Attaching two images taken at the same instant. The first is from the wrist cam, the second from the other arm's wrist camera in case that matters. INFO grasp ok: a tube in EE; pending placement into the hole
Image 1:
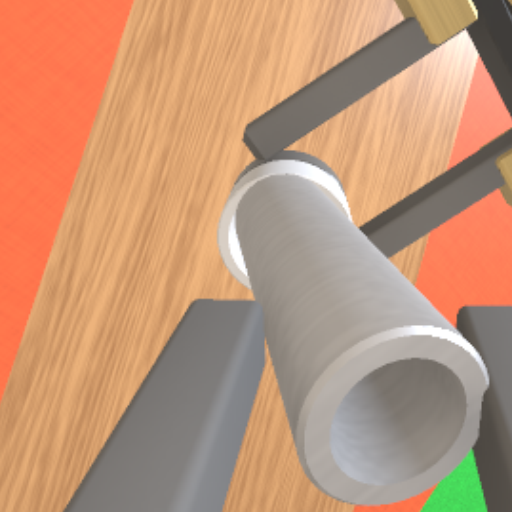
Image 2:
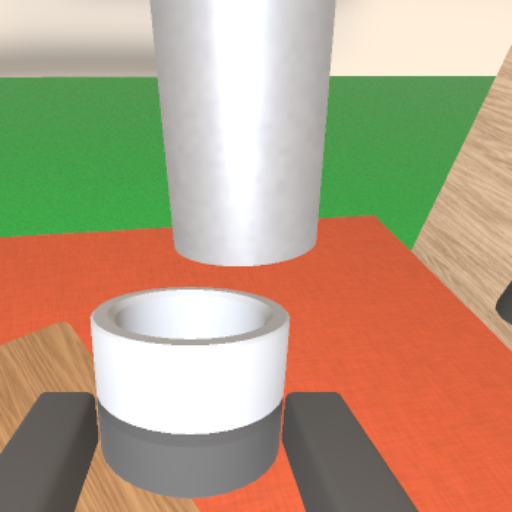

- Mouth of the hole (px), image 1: (286, 239)
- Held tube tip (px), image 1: (283, 220)
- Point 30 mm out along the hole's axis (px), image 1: (281, 307)
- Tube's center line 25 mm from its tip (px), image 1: (312, 269)
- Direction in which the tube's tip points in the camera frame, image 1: [-0.31, -0.28, 0.91]
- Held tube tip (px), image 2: (243, 239)
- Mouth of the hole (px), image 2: (190, 309)
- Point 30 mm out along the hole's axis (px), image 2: (190, 86)
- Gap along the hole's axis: 11 mm
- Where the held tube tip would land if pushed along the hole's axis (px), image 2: (240, 319)
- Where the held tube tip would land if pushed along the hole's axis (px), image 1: (285, 202)
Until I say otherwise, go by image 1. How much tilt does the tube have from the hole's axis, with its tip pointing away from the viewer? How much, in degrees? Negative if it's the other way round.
+4
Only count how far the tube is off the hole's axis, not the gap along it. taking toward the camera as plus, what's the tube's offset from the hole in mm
+8 mm
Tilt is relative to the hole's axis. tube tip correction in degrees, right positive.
11
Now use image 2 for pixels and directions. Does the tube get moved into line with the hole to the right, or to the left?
left
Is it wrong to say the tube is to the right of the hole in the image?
No
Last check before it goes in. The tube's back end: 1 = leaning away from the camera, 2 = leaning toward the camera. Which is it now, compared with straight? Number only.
2
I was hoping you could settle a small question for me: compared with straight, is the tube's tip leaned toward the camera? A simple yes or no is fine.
No
